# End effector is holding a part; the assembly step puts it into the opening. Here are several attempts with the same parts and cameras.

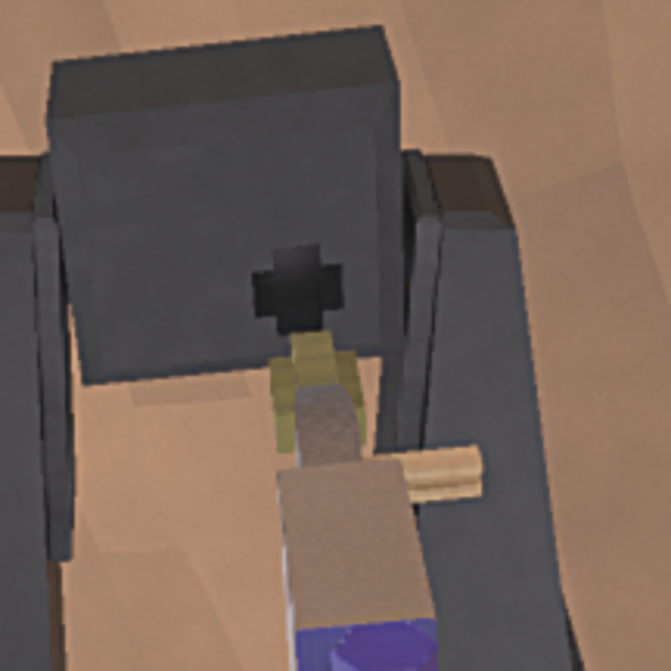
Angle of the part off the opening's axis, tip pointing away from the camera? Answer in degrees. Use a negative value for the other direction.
0

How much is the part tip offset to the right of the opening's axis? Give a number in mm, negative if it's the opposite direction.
0

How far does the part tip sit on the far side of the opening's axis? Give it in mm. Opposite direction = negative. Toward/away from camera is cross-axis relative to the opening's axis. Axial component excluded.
0

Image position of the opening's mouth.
(298, 290)

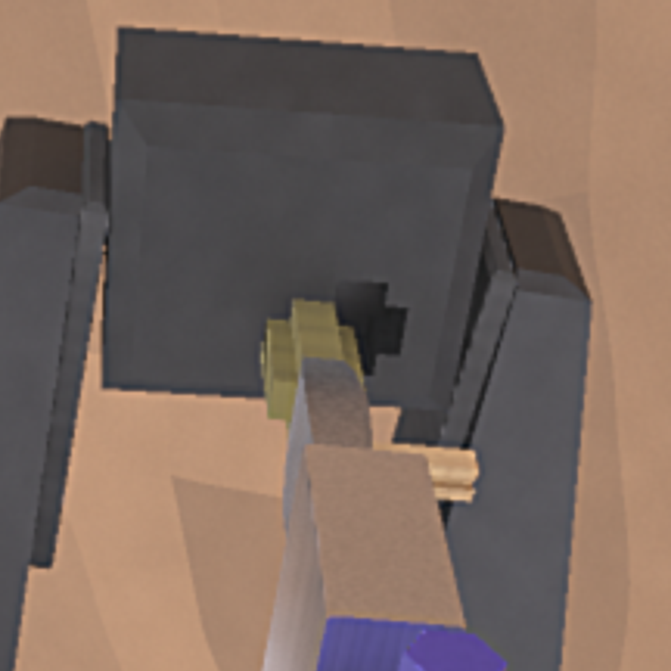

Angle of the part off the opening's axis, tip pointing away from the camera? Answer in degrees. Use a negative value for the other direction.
0

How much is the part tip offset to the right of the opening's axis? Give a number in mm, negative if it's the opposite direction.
-4

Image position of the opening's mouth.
(355, 328)

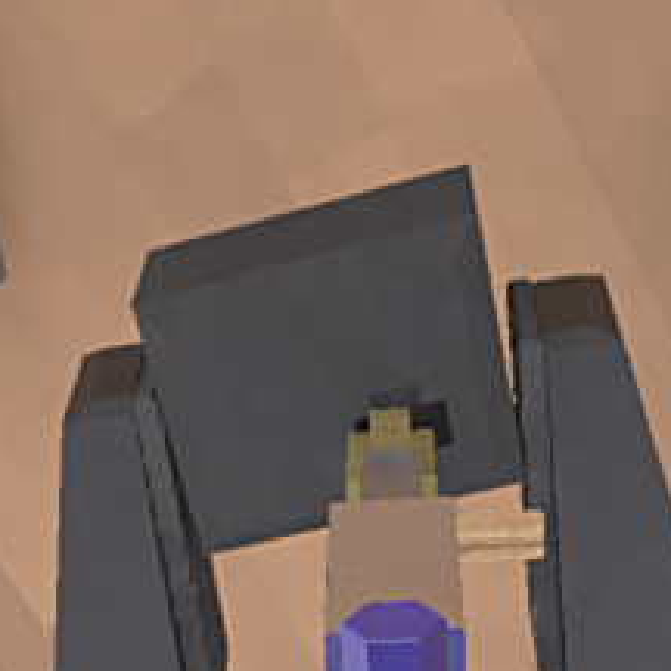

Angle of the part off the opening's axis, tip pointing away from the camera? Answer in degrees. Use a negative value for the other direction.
+1

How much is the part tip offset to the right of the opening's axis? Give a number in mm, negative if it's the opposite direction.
-1

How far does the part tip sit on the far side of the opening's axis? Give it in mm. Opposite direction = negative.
-1

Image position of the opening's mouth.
(403, 432)

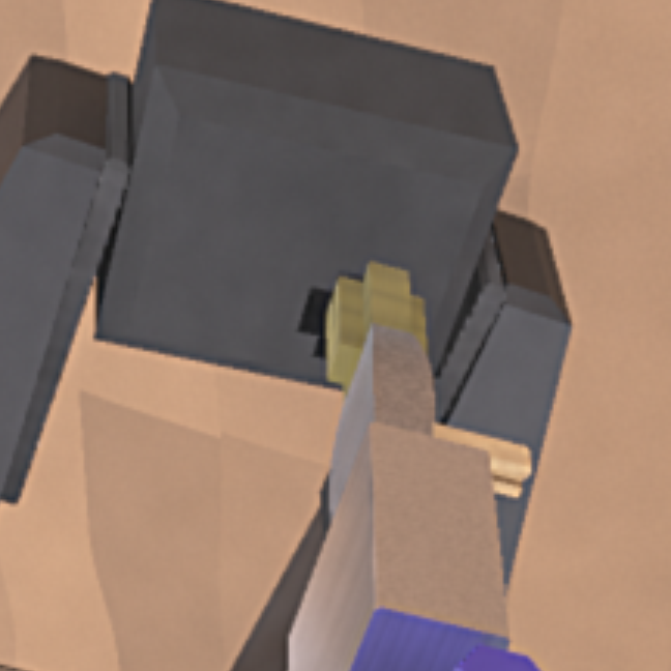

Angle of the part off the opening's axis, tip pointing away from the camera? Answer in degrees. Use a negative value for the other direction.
+1

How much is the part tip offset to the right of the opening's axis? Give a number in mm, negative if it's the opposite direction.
+2

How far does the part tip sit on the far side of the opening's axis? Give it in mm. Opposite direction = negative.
-4

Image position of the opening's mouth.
(349, 319)

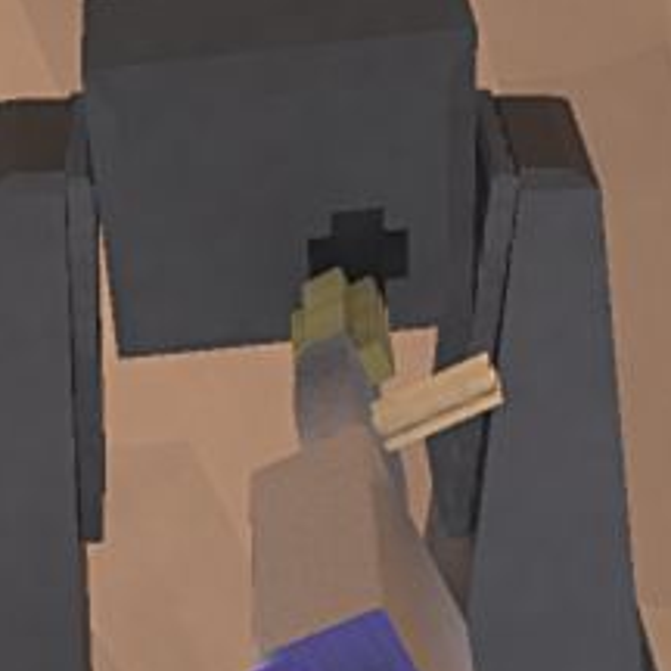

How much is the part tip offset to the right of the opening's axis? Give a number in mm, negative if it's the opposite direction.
-2

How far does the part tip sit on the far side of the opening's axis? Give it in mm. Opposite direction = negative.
+2

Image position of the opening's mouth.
(358, 258)

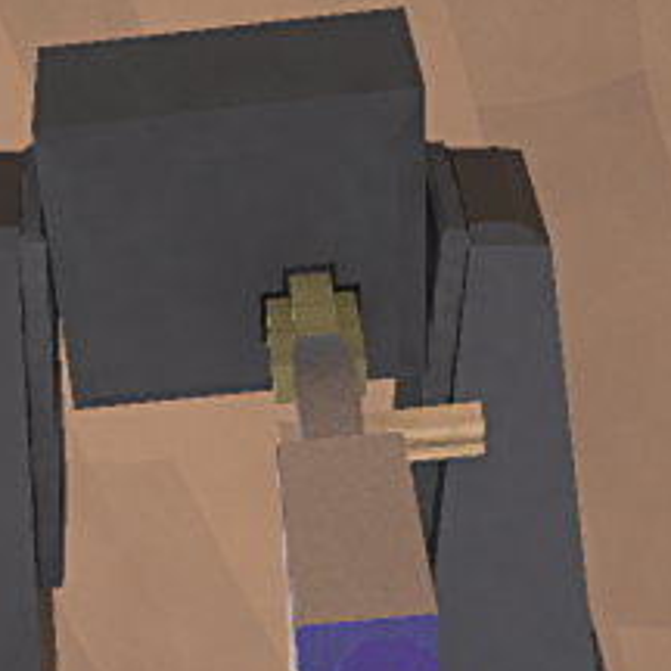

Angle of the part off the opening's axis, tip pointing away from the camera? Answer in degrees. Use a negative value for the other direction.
0

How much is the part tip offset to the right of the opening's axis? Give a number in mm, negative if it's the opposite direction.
0

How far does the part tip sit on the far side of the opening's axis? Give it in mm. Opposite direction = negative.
0

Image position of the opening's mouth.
(310, 312)
